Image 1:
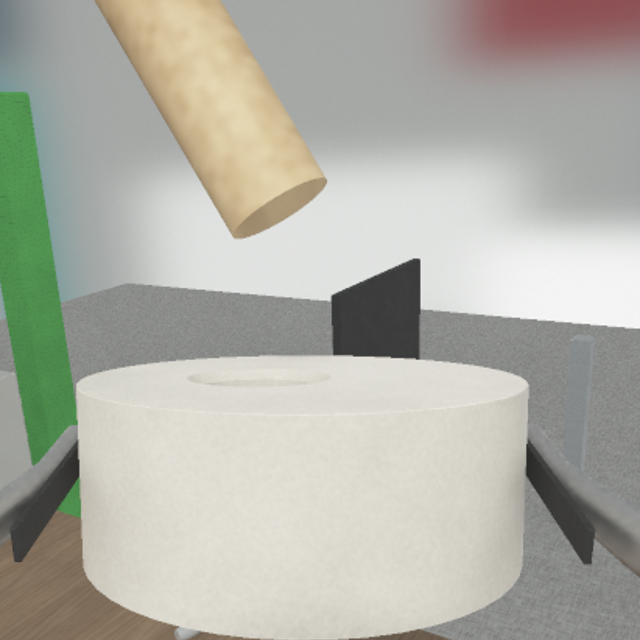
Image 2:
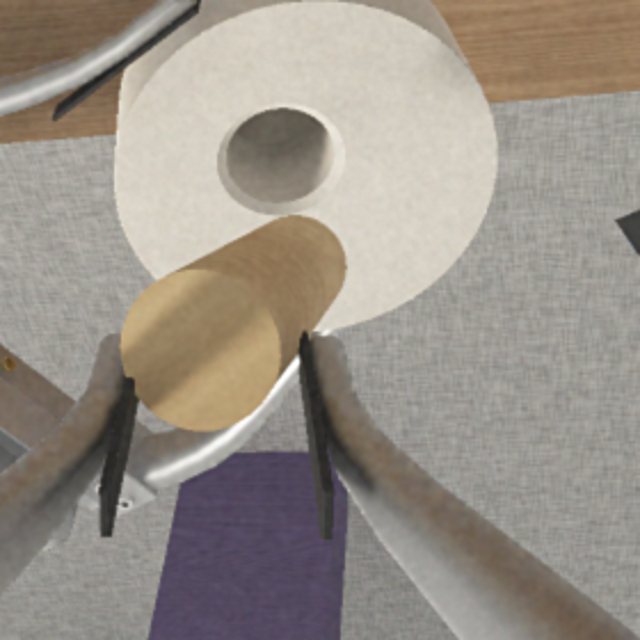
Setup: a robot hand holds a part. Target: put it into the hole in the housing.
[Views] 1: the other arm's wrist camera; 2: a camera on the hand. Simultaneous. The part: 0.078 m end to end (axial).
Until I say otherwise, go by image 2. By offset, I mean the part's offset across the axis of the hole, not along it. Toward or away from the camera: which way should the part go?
Toward the camera
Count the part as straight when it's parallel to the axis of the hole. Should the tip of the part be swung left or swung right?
It should be swung left.
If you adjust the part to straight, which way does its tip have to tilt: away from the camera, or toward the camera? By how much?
Toward the camera, 30 degrees
